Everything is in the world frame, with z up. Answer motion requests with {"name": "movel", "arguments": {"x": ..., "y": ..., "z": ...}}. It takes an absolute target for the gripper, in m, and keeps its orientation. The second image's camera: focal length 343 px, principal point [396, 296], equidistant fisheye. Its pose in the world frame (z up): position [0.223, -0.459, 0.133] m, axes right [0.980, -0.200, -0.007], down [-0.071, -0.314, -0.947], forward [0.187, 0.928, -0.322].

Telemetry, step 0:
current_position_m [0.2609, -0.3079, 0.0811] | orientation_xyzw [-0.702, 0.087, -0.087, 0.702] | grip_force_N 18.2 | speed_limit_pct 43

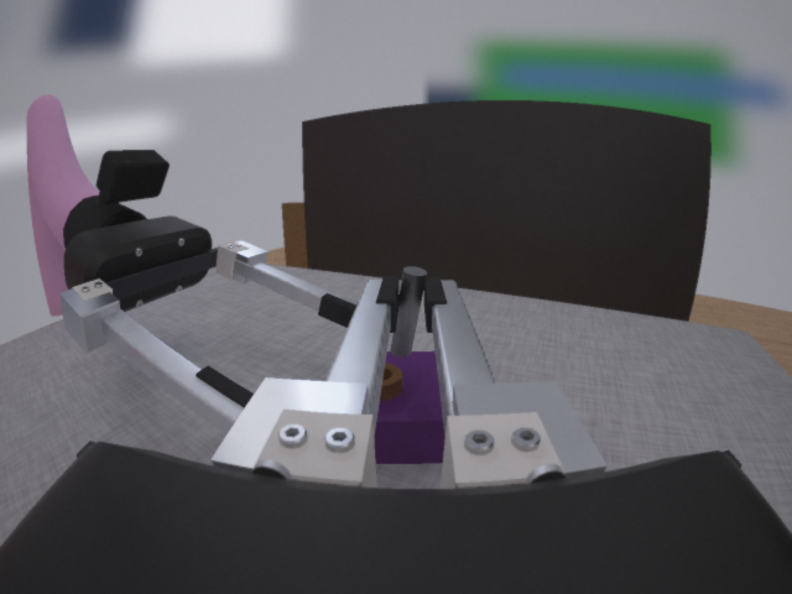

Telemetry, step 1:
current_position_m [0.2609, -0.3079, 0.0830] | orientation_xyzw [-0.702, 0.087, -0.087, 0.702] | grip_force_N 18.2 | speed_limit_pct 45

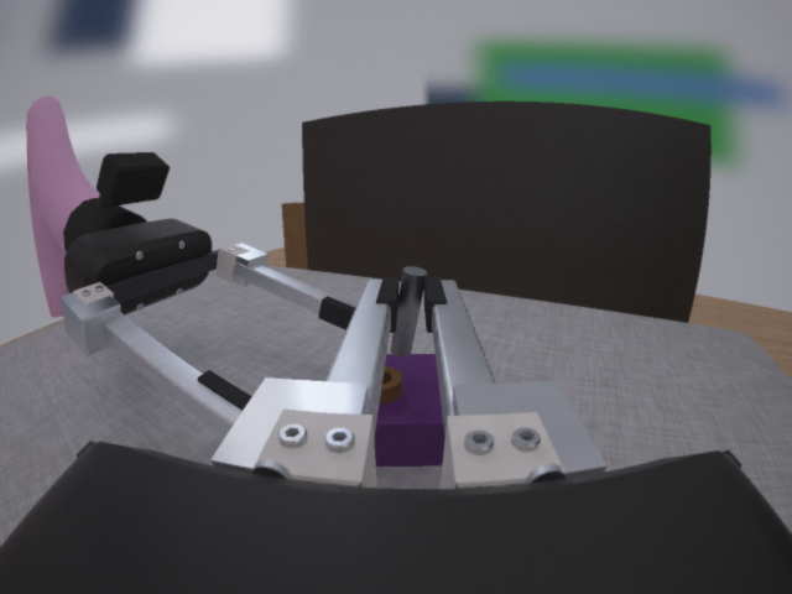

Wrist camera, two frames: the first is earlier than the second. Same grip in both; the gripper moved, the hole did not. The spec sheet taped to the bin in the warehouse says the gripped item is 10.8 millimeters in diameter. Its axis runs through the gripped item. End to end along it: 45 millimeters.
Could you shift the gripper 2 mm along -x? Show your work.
Now at [0.2609, -0.3079, 0.0830]
Move by [-0.0020, 0.0000, 0.0000]
x: 0.2609 - 0.0020 = 0.2589
y: -0.3079 + 0.0000 = -0.3079
z: 0.0830 + 0.0000 = 0.0830
=> {"name": "movel", "arguments": {"x": 0.2589, "y": -0.3079, "z": 0.0830}}
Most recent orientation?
[-0.702, 0.087, -0.087, 0.702]
